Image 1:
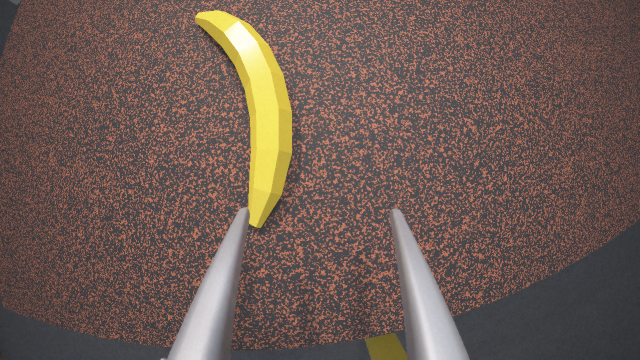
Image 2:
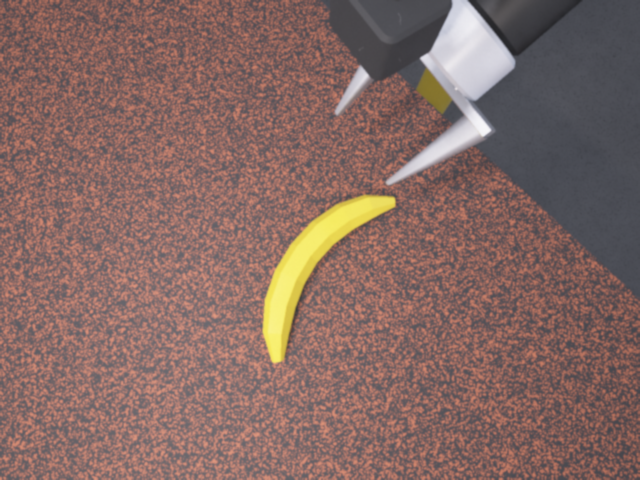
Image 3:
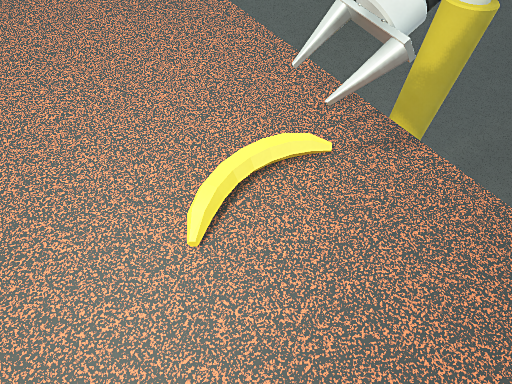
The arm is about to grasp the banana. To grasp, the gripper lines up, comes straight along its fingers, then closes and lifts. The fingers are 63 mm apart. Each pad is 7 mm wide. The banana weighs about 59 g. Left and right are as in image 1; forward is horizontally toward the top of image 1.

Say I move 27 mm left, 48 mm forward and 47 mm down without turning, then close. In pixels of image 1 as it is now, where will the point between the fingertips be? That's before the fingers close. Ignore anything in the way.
(276, 130)

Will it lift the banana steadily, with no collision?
Yes.

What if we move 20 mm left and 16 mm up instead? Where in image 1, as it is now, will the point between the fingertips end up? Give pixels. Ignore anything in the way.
(266, 215)

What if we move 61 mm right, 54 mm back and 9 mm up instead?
(447, 322)
